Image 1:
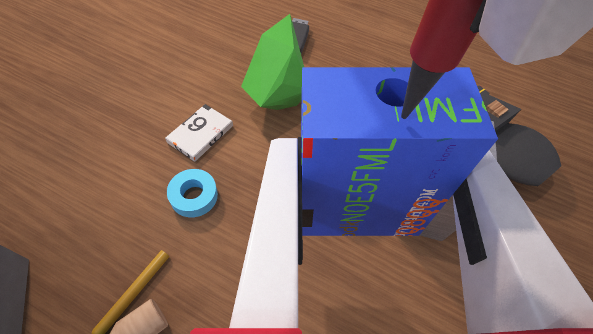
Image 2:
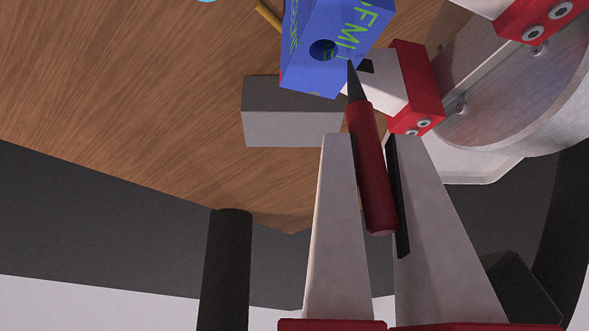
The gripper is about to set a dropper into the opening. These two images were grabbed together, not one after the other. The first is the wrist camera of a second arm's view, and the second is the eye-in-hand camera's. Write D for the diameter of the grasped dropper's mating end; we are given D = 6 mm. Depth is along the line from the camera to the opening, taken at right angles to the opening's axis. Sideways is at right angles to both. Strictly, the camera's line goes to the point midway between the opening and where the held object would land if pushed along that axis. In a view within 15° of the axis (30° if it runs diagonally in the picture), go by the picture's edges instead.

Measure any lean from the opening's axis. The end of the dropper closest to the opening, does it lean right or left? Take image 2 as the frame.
It leans left.
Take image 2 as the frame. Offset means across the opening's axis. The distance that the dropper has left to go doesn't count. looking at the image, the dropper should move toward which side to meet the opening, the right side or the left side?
the left side
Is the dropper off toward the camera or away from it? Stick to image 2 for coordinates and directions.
away
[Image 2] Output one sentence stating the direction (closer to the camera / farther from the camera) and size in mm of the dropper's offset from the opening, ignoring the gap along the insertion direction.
The dropper is 3.7 mm farther from the camera.
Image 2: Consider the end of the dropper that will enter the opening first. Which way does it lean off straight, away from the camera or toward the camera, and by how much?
Toward the camera, 3°
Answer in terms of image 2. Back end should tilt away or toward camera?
toward
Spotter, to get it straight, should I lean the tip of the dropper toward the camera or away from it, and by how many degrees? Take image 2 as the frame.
Away from the camera, 3°
